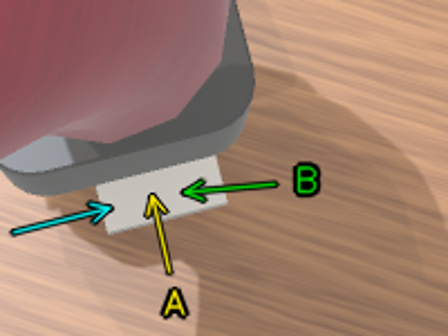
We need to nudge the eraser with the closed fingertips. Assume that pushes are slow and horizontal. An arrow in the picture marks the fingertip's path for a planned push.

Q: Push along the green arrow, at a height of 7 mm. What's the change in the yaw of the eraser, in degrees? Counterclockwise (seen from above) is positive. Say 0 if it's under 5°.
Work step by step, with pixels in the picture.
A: The push goes from (275, 184) to (185, 192).
In the picture, it goes mostly left.
The center of mass is at (161, 195).
The push's line passes through the center of mass.
Pushing left, through the center of mass, slides it with almost no turn.
Answer: 0
